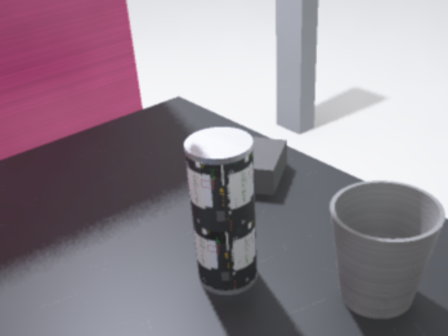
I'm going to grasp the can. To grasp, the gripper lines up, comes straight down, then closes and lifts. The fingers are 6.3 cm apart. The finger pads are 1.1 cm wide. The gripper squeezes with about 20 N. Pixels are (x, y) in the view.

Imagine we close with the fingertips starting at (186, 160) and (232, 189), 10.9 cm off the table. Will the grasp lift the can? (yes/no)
yes
